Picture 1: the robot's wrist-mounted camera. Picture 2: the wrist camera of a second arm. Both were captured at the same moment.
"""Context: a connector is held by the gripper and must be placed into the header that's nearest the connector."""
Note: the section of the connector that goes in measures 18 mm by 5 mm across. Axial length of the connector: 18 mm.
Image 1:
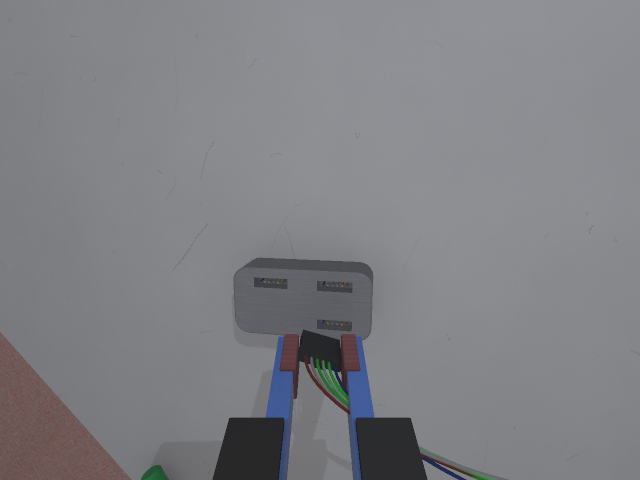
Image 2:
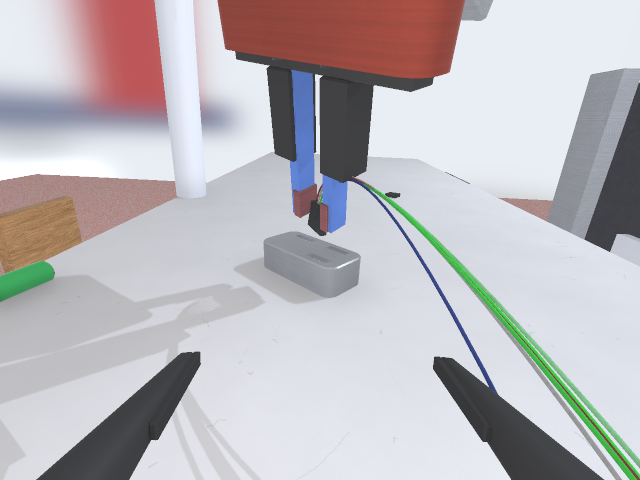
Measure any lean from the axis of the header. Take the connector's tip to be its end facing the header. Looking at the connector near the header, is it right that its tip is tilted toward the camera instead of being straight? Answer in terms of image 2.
No

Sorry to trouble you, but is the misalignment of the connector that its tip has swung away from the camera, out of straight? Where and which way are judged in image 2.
Yes

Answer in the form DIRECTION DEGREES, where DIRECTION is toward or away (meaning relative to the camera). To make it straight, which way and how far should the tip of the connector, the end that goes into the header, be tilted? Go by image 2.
toward 7

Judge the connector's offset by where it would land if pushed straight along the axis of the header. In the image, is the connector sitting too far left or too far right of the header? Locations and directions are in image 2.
Left

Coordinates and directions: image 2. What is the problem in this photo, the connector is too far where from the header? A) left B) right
A

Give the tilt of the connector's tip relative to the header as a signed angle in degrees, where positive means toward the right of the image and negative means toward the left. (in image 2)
-7°

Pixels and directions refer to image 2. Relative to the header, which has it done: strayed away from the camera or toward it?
away

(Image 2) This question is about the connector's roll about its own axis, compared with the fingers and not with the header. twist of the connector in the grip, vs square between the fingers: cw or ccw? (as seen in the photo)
cw

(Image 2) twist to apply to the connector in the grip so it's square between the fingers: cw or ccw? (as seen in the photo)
ccw

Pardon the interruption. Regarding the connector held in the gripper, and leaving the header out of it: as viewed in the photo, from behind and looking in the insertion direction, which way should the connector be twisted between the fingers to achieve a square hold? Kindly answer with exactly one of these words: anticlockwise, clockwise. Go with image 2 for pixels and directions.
anticlockwise

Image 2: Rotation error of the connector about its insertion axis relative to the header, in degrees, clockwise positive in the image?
+17

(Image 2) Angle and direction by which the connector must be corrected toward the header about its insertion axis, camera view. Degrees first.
17° counterclockwise

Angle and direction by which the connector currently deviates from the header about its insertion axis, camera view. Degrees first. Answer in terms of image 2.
17° clockwise
